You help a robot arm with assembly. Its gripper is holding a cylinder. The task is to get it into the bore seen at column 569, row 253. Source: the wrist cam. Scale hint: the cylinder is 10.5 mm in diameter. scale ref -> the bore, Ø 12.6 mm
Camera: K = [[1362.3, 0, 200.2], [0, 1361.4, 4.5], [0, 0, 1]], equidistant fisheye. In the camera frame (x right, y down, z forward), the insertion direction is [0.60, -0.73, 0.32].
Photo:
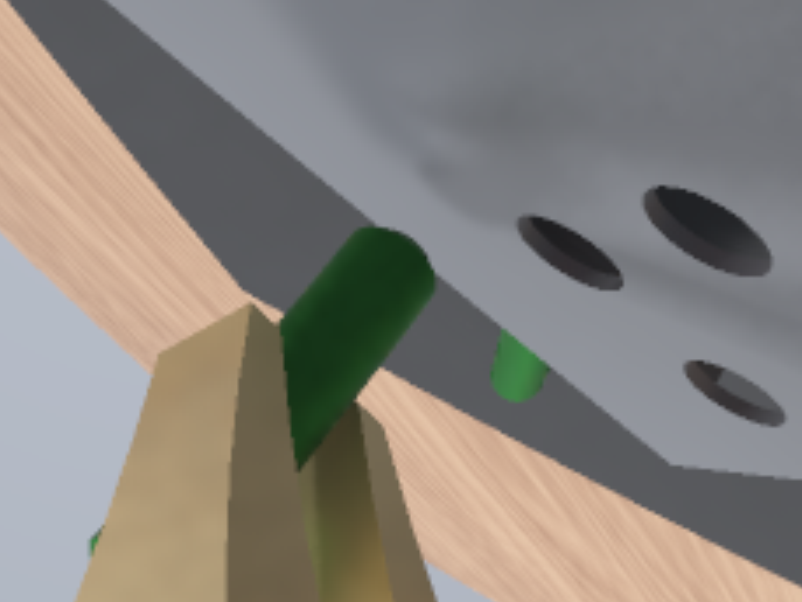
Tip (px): x=400, y=254
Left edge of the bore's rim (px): x=517, y=218
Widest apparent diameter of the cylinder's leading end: 68 px
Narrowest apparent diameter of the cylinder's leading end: 38 px
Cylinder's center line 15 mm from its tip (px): x=320, y=355
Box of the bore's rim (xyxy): [516, 214, 623, 291]
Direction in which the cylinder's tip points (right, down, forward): [0.59, -0.55, 0.59]
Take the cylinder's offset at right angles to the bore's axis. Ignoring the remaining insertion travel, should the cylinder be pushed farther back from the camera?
No.
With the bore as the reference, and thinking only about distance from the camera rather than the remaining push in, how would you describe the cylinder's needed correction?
Closer to the camera
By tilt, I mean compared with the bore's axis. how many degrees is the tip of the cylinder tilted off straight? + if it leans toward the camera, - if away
-19°
